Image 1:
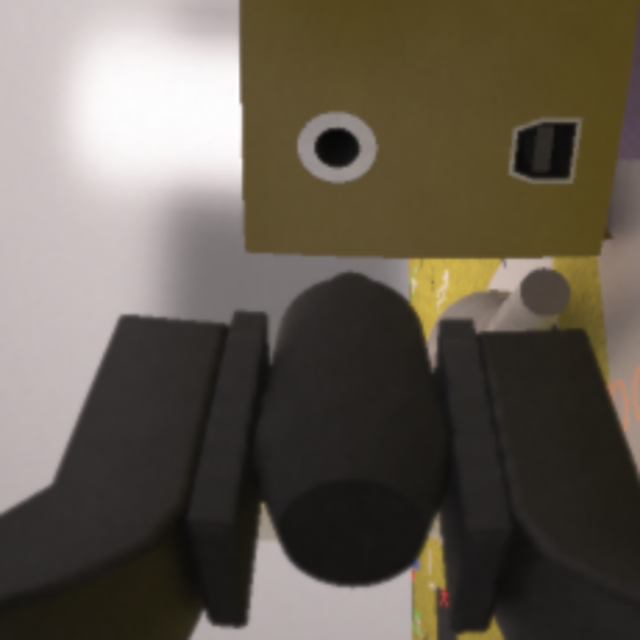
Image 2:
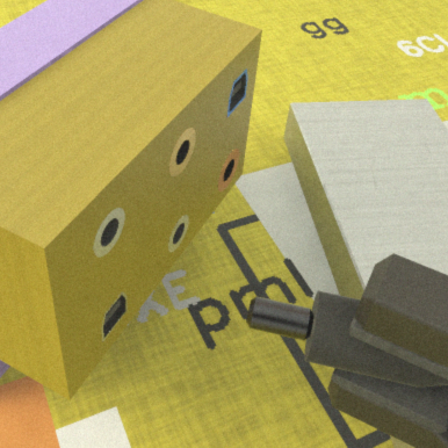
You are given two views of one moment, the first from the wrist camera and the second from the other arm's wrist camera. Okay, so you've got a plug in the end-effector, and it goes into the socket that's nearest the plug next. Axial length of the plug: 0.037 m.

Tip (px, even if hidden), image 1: [351, 296]
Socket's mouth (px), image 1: [337, 147]
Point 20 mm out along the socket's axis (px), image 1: [331, 234]
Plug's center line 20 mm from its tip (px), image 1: [351, 395]
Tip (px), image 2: [248, 311]
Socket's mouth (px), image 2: [109, 232]
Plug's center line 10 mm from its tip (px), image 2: [305, 324]
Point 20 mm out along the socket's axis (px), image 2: [204, 277]
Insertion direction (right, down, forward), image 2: [-0.88, -0.36, 0.29]
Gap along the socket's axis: 29.3 mm
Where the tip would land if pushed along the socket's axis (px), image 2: [107, 243]
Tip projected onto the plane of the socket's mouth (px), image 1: [354, 154]

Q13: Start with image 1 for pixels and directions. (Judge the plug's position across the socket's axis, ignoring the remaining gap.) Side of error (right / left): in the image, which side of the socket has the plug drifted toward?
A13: Right

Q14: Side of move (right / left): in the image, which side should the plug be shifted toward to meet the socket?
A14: Left

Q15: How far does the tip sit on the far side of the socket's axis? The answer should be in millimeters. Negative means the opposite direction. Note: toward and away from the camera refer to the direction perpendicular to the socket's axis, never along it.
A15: 0.9

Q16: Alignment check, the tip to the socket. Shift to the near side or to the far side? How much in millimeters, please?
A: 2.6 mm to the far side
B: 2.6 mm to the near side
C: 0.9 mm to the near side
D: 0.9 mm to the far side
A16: C

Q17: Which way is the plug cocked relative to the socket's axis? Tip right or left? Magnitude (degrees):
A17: 0°

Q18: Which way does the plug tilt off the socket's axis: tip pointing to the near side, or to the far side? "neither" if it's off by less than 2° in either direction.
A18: Far side

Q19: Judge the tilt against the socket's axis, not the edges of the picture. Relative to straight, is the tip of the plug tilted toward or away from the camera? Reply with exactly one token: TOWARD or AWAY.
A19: AWAY

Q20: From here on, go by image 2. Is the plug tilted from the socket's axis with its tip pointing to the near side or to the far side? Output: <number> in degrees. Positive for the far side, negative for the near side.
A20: -9

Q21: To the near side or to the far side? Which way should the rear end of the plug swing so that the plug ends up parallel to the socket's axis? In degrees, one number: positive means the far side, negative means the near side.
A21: -9
